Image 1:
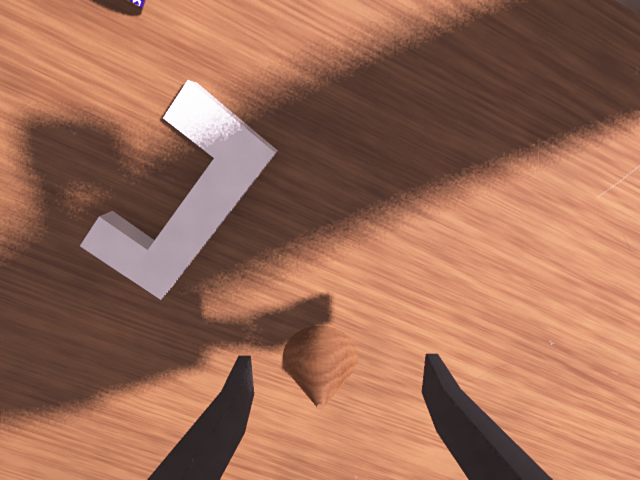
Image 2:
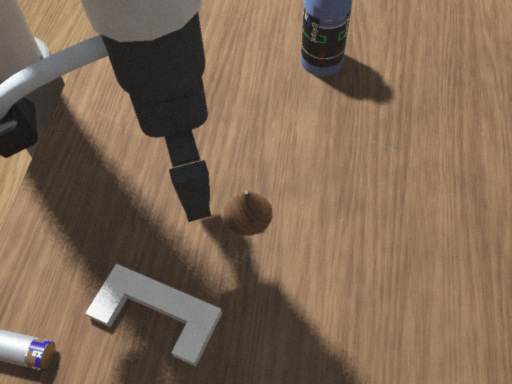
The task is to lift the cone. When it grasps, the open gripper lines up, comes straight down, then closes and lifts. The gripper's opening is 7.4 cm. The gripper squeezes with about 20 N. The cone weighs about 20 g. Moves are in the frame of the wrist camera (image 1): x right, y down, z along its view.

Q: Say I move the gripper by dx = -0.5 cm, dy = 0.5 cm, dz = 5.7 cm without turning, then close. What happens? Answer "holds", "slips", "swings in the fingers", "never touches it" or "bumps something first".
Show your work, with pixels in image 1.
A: Open fingertips: (262, 346) and (385, 344)
Their height above the table: 2.5 cm
Way in: clear.
Between the pads: nothing. They close 0.5 cm to the side of it.
Answer: never touches it
